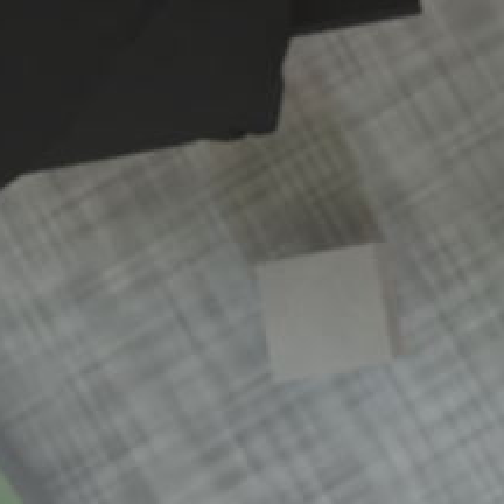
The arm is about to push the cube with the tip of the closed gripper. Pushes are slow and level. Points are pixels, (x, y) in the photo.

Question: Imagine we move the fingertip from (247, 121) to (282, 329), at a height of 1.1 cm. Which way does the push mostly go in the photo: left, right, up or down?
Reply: down

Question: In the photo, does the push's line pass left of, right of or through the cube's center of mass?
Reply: Left of it

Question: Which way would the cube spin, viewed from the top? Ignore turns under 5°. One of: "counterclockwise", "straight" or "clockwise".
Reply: counterclockwise
